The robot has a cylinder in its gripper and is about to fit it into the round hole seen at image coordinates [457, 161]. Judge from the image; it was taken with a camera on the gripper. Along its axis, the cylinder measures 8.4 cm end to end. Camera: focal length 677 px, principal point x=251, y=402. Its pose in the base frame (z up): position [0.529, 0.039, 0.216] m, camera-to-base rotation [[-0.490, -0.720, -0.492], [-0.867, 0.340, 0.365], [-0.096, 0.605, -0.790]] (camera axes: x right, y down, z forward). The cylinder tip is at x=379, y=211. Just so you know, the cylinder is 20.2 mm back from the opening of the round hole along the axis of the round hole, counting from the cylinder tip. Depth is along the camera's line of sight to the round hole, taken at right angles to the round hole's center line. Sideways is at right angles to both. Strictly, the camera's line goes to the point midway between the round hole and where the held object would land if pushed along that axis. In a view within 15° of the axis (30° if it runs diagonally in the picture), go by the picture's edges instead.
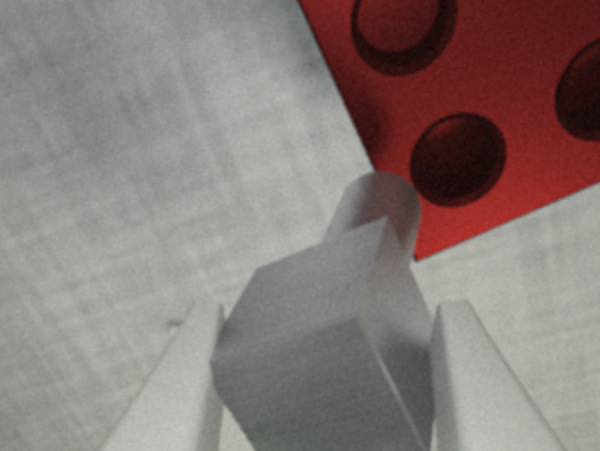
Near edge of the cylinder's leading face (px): x=367, y=173
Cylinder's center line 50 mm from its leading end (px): x=347, y=308
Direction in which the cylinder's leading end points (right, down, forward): [0.27, -0.60, 0.76]
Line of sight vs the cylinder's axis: 23 deg
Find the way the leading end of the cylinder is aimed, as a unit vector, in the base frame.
[-0.07, -0.16, -0.98]
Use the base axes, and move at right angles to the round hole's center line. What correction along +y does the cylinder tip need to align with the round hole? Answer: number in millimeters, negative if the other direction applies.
-22
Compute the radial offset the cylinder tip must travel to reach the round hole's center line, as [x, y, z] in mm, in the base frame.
[-4.5, -21.7, 0.0]
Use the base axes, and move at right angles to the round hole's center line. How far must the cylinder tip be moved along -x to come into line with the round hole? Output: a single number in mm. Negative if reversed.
5
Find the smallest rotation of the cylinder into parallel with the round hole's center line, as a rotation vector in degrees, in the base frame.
[9, -4, 0]
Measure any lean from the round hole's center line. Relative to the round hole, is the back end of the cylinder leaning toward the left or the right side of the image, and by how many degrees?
Toward the left side, 10 degrees
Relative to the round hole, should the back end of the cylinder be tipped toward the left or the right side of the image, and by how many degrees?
Toward the right side, 10 degrees
